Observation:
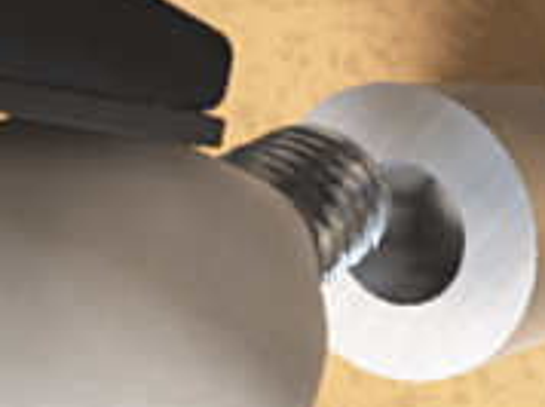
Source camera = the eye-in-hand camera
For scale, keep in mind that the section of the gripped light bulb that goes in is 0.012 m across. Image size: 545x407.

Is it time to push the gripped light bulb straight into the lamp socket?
No. Swing the gripped light bulb's back end 15° up in the image and 6° away from the camera, pivoting on its leading end. Move the gripped light bulb 0.4 cm down in the image and 0.1 cm away from the camera. Then slide it straight in.
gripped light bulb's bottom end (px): (322, 191)
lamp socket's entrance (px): (398, 234)
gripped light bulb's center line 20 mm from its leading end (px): (161, 287)
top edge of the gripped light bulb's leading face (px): (295, 123)
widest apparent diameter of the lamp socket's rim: 149 px
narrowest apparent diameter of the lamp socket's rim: 126 px
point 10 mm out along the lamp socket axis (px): (319, 247)
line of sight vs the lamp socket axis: 37°
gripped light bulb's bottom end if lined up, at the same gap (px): (321, 247)
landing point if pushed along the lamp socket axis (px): (400, 183)
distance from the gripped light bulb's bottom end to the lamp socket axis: 0.5 cm
